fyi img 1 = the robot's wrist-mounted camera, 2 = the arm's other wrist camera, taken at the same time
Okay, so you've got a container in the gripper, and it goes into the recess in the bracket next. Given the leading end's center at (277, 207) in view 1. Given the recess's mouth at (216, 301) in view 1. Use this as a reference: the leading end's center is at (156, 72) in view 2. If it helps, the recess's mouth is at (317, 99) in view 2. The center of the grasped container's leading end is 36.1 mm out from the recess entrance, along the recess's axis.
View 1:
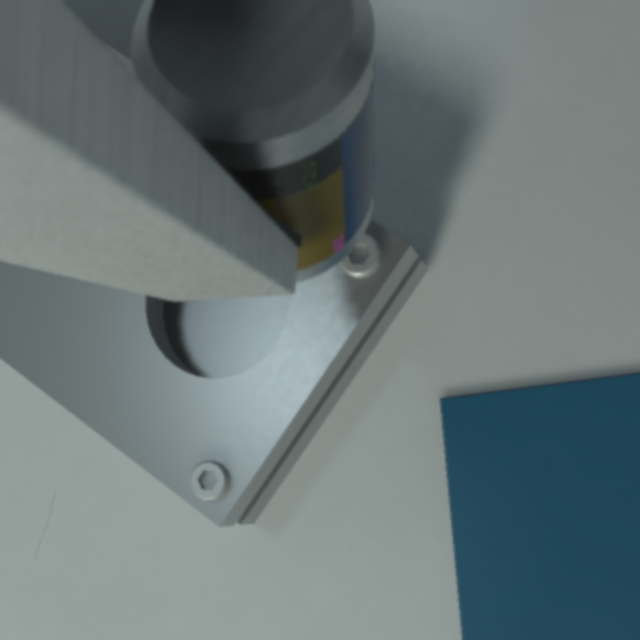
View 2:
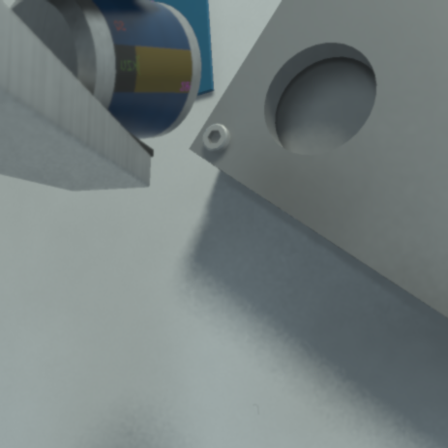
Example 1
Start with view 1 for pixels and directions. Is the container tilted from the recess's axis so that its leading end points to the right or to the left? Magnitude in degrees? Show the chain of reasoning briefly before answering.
Leading end at (277, 207)
30 mm back along its center line: (250, 31)
If it were straight, that would be at (189, 128)
The difference has a component of 55.2 px to the right
At about 9.77 px/mm, that's 55.2 / 9.77 = 5.6 mm
Its rear end leans asin(5.6 / 30) = 11° that way, so its leading end points to the left
=> 11° left
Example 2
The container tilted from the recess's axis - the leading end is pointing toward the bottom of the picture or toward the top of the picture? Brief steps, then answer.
Leading end at (277, 207)
30 mm back along its center line: (250, 31)
If it were straight, that would be at (189, 128)
The difference has a component of 97.8 px toward the top of the picture
At about 10.5 px/mm, that's 97.8 / 10.5 = 9.3 mm
Its rear end leans asin(9.3 / 30) = 18° that way, so its leading end points toward the bottom of the picture
=> down
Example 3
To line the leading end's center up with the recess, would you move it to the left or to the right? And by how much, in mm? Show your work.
Leading end at (277, 207), recess at (216, 301)
Gap along the axis ≈ 36.1 mm
Pushed straight in, it lands at (342, 266)
Its miss has a component of 126.8 px to the right
Scale that way ≈ 6.01 px/mm
Offset = 126.8 / 6.01 = 21.1 mm
=> 21.1 mm left
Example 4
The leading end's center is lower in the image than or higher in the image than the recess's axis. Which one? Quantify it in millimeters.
4.2 mm higher
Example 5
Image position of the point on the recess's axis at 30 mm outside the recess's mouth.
(141, 263)
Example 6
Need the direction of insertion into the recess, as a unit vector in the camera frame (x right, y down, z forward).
[0.30, -0.05, 0.95]
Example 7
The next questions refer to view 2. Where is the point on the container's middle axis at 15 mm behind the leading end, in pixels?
(103, 70)
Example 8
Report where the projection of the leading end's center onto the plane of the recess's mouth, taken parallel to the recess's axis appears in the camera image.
(229, 132)
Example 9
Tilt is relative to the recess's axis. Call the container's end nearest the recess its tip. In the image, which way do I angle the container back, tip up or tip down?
Tip down
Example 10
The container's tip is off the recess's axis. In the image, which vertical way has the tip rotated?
Up
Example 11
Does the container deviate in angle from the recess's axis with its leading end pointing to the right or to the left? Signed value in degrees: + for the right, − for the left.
12
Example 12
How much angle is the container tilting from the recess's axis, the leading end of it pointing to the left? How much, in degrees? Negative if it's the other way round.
-12
